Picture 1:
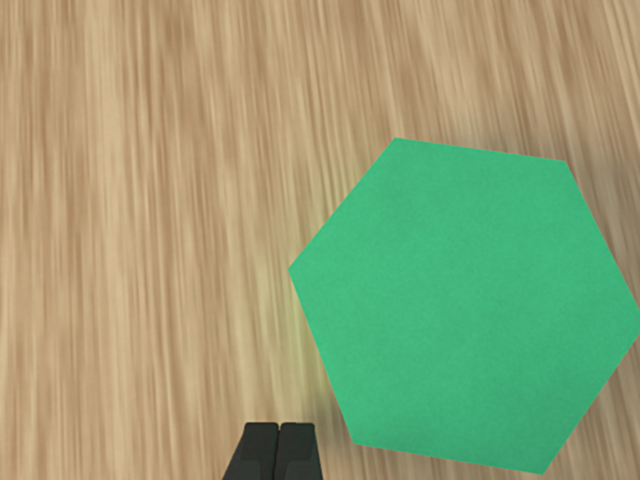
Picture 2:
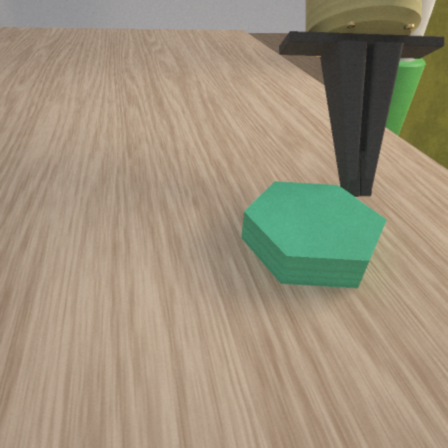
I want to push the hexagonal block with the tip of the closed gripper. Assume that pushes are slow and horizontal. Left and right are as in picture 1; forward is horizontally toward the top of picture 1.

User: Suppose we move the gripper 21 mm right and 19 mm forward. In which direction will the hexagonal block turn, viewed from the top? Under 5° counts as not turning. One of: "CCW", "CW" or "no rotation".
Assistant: no rotation
